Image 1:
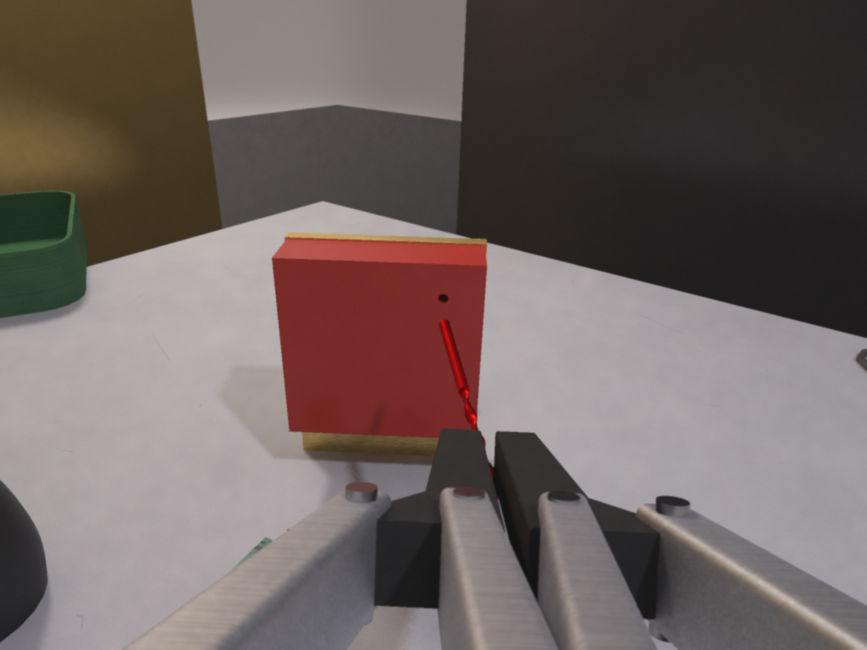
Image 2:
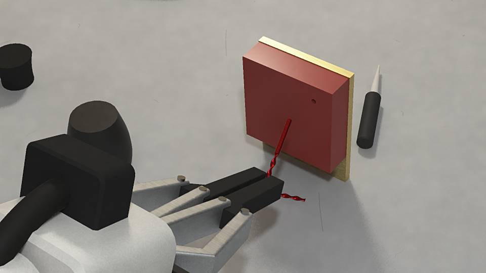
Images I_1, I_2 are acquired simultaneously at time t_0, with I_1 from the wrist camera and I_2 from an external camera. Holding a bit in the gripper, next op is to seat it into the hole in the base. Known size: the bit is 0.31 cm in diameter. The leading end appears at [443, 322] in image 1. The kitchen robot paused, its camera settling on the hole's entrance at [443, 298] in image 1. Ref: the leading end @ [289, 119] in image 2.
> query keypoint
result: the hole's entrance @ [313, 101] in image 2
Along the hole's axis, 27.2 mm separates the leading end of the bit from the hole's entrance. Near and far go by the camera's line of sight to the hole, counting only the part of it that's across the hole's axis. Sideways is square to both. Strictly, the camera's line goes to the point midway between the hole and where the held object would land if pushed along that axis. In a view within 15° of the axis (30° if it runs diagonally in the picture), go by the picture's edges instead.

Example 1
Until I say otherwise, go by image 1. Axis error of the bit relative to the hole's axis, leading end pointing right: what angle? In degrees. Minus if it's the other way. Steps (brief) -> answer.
Leading end at [443, 322]
30 mm back along its center line: [469, 408]
If it were straight, that would be at [441, 378]
The difference has a component of 30.5 px right
At about 4.11 px/mm, that's 30.5 / 4.11 = 7.4 mm
Its back end leans asin(7.4 / 30) = 14° that way, so its leading end points left
So: -14
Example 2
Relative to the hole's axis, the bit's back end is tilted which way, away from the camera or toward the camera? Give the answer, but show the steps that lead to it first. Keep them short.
If it were straight, the bit would be seen about 27° from end-on
It's seen about 48° from end-on
Its back end leans 48 - 27 = 21° away from the camera, so its leading end points toward the camera
So: away
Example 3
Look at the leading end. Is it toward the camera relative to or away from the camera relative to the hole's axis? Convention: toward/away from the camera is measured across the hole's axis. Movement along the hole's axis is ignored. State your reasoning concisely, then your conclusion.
Image 1: leading end at [443, 322], hole at [443, 298]
Image 2: leading end at [289, 119], hole at [313, 101]
Let g be the gap along the axis, d the offset away from image 1's camera, and s the offset to the right in image 1
s ≈ 0.6 mm
In image 1 it looks 6.7 mm out along the axis: 0.41 g + 0.91 d = 6.7
In image 2 it looks 18.1 mm out along the axis: 0.77 g + 0.54 d - 0.34 s = 18.1
Solving: g = 27.2 mm, d = -4.9 mm
So: toward
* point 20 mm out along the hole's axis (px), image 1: [441, 326]
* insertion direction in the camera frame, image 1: [0.04, -0.45, 0.89]
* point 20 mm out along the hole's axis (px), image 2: [295, 118]
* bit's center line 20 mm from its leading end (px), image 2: [279, 147]
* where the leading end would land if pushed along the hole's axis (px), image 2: [314, 95]
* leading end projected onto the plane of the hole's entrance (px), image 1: [445, 285]
